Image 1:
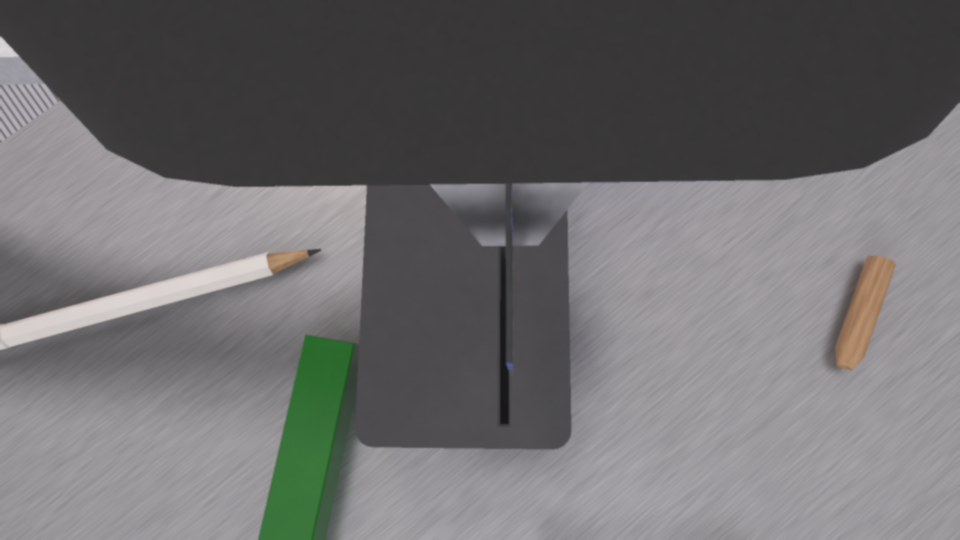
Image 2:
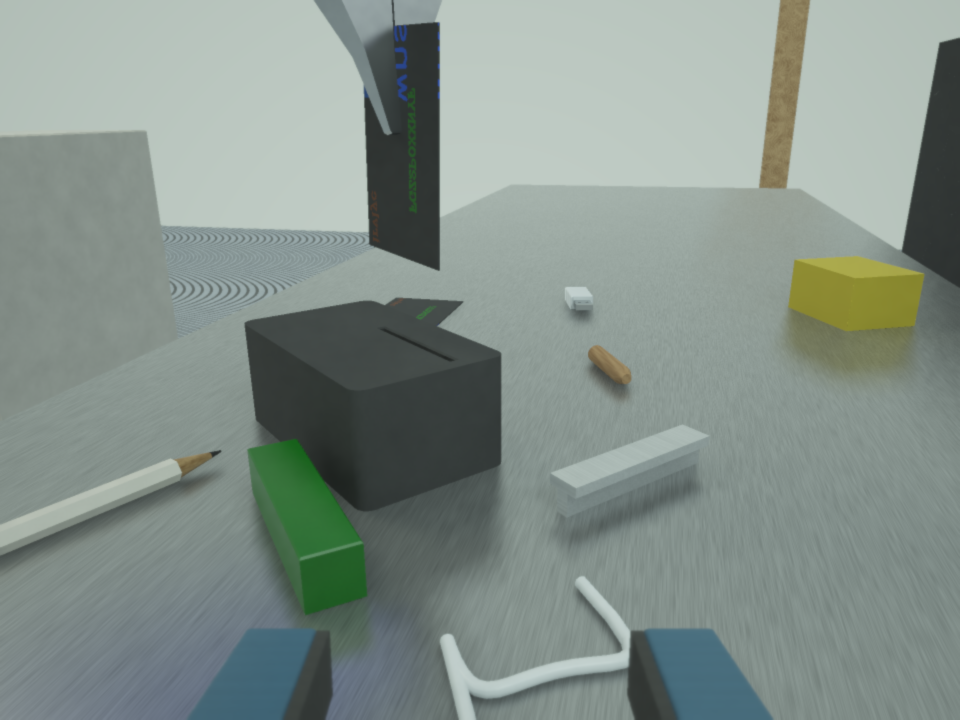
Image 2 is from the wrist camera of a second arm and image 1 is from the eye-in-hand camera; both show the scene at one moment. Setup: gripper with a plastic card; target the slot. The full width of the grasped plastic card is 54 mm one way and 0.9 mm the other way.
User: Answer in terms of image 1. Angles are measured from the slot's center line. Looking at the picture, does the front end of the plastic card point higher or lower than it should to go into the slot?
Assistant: higher
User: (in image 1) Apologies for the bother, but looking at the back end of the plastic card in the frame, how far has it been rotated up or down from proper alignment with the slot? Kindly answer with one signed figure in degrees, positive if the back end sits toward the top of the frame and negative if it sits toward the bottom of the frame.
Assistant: -3°
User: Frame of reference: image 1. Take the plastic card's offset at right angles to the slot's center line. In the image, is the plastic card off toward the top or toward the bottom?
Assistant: Top
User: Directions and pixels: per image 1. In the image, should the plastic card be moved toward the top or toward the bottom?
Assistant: Bottom
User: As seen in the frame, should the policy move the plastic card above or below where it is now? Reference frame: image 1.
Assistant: Below
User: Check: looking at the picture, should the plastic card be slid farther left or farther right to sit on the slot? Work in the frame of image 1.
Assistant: Farther left
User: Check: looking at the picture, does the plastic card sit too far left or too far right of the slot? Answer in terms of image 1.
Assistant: Too far right
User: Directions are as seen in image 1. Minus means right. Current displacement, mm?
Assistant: -2.6 mm
